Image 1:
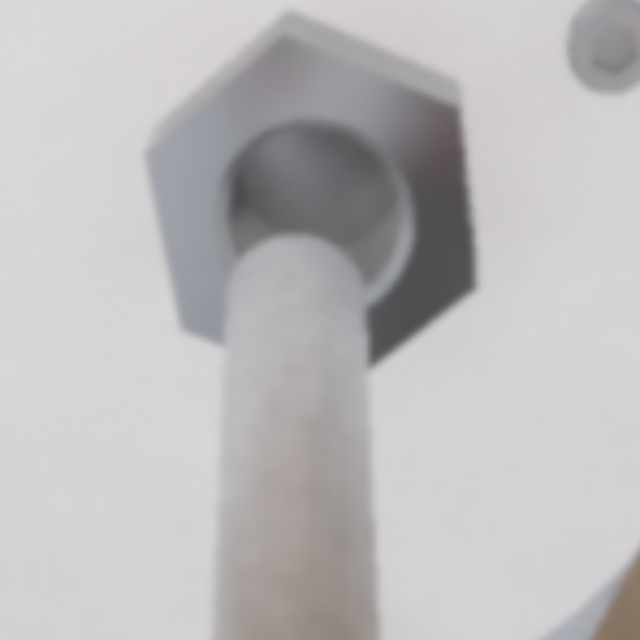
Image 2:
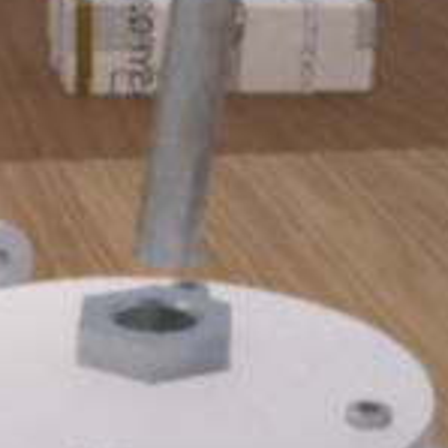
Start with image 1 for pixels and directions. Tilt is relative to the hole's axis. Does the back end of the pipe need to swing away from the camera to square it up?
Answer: No
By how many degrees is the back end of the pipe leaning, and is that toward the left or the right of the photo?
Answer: 5°, toward the right.
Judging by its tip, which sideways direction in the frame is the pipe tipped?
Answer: Left
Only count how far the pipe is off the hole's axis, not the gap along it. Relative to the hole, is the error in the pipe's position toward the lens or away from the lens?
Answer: Away from the lens
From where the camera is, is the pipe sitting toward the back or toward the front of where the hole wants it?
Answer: back
